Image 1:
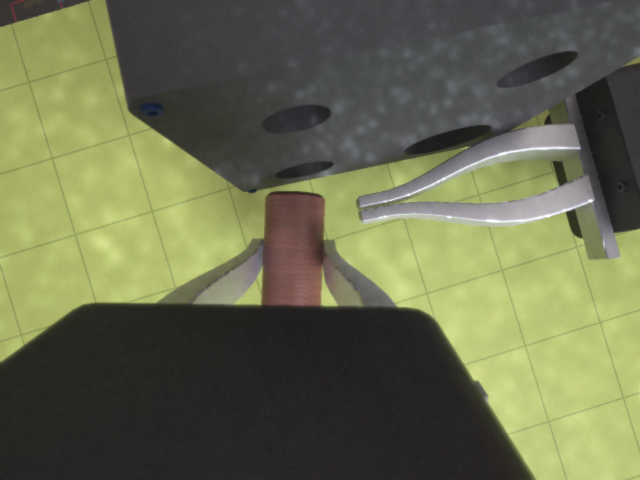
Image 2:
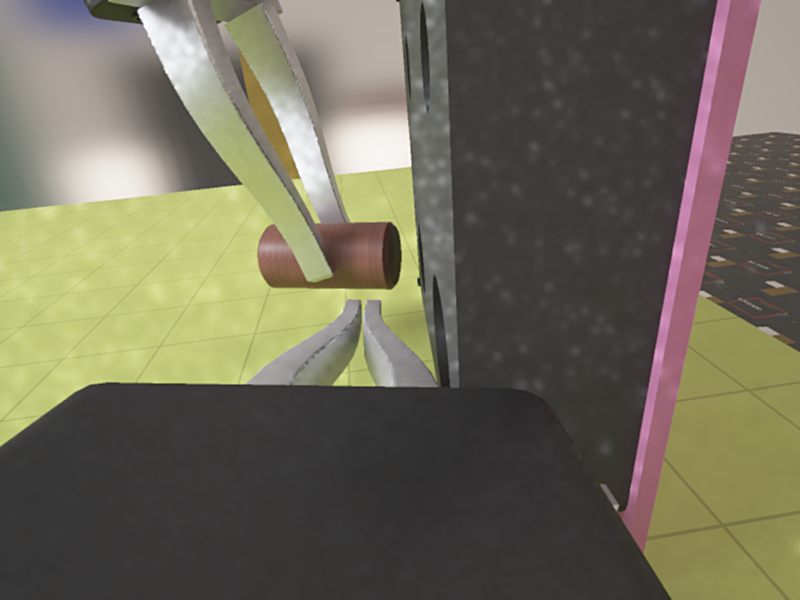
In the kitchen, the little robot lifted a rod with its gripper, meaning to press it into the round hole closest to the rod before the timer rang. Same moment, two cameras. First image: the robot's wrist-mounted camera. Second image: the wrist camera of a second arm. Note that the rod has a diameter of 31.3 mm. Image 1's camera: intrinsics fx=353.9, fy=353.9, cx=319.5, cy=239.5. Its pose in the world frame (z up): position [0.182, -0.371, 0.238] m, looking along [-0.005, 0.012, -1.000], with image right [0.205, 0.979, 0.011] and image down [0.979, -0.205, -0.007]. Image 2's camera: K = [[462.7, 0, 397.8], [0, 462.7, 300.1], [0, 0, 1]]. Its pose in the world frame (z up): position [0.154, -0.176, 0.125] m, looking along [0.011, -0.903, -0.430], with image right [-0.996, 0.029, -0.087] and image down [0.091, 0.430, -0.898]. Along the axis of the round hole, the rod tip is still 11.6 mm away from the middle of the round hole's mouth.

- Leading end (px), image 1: x=295, y=194
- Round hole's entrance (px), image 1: x=304, y=170
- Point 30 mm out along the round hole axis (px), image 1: x=316, y=226
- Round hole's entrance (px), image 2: x=421, y=259
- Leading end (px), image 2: x=395, y=255
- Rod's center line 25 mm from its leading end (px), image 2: x=343, y=256
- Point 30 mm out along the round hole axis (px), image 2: x=354, y=265
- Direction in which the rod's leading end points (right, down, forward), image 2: [0.97, 0.02, -0.23]
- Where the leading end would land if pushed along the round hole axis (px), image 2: x=420, y=253
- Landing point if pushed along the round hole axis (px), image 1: x=291, y=173
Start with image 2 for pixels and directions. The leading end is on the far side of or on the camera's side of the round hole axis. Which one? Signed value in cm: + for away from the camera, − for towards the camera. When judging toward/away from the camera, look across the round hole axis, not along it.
+0.67
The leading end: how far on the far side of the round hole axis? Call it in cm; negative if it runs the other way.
+0.67
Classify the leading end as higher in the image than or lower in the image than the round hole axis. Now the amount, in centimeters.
0.26 cm higher
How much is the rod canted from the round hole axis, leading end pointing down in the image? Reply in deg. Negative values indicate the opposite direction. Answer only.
+5
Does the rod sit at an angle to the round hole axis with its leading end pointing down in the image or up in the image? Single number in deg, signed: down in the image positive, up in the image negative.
+5
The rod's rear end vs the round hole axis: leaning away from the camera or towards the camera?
Away
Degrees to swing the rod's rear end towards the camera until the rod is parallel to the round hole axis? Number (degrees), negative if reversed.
+13
